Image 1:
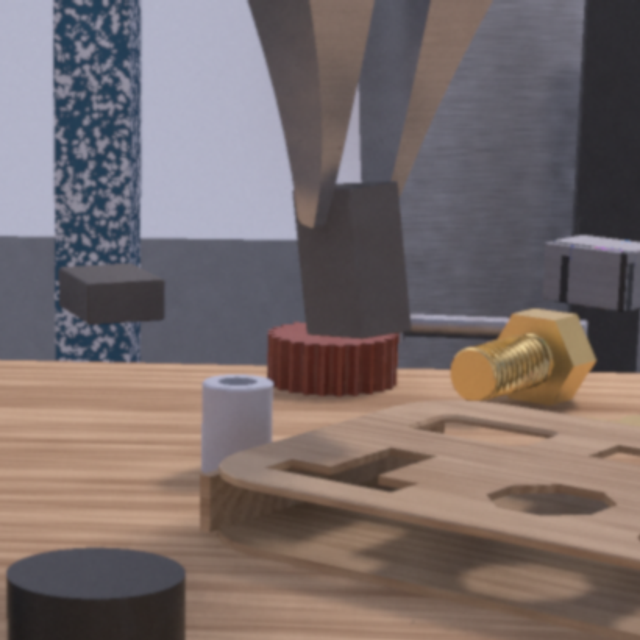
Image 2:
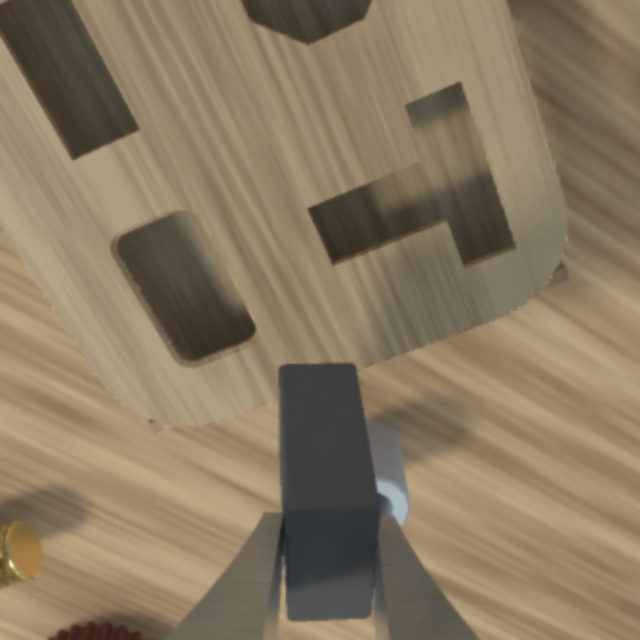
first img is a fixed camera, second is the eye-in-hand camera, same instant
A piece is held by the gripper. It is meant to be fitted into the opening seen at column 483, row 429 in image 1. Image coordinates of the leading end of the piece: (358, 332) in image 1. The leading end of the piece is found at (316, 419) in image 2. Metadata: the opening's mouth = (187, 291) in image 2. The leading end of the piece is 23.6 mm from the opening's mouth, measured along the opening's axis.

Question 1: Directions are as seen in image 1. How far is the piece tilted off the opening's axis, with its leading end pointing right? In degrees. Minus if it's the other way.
+7.4

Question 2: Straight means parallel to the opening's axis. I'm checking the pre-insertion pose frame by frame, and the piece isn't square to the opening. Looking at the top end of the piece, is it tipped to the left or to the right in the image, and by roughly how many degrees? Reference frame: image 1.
To the left, about 7.4°

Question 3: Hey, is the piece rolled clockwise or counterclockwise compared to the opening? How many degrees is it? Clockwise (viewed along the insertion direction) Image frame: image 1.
clockwise, 23.9°

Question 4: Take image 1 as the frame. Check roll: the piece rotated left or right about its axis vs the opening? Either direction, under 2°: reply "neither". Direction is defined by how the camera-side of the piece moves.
left

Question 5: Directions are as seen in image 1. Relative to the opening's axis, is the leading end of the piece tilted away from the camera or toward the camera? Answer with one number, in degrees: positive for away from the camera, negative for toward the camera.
-4.4

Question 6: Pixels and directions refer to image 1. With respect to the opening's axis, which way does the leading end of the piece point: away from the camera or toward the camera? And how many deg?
toward, 4.4°

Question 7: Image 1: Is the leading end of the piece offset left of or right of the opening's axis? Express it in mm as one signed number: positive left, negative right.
+31.0

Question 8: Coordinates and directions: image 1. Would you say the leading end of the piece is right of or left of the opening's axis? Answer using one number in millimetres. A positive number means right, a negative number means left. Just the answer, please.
-31.0
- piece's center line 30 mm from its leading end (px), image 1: (346, 209)
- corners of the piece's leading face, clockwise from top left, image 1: (304, 335), (354, 326), (413, 330), (362, 339)
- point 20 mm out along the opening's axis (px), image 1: (486, 349)
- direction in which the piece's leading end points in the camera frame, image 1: [0.12, 0.97, 0.20]
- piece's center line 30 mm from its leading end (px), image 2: (328, 540)
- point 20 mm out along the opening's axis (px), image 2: (173, 337)
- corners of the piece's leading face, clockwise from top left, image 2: (278, 363), (356, 361), (350, 470), (279, 472)
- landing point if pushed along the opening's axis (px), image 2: (315, 358)
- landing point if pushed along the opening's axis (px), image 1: (355, 427)

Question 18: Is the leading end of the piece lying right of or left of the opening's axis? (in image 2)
right

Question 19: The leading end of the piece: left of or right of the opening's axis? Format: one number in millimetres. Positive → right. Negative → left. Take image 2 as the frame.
+28.7

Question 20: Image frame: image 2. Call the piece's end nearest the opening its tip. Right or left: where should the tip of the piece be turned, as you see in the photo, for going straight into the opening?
right

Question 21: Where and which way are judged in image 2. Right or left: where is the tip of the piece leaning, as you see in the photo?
left
